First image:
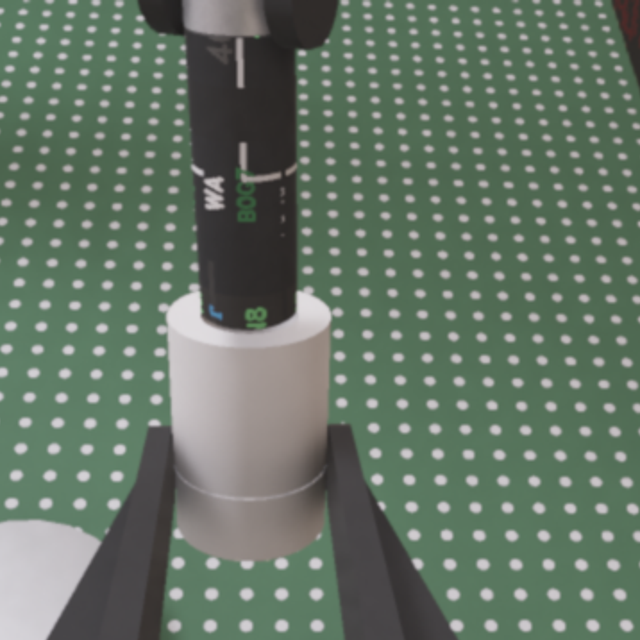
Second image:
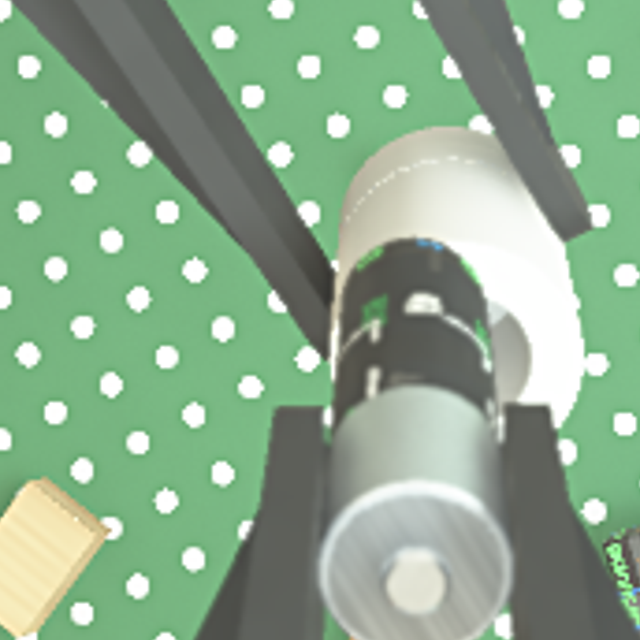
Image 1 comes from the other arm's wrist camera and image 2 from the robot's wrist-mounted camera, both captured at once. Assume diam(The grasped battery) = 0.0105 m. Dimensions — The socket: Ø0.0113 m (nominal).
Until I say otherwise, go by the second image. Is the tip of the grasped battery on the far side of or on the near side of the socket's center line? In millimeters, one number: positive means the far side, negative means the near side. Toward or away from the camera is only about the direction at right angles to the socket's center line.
-6

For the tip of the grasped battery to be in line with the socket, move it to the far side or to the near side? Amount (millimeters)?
6 mm to the far side

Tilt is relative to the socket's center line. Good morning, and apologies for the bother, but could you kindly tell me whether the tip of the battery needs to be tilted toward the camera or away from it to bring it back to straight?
Toward

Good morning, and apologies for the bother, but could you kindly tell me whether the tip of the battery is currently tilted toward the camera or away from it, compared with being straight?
Away
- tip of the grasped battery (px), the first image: (249, 311)
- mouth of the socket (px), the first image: (249, 314)
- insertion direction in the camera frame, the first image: [-0.04, 0.88, 0.48]
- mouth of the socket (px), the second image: (457, 361)
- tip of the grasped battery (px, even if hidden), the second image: (414, 305)
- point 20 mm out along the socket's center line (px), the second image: (464, 482)
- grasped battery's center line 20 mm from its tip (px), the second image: (414, 408)
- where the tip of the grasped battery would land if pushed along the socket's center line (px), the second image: (413, 289)
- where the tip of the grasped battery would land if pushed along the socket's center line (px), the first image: (249, 337)

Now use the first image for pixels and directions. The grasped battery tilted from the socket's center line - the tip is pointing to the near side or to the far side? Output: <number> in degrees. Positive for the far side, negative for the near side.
+3

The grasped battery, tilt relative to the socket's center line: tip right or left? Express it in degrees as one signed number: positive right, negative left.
+1
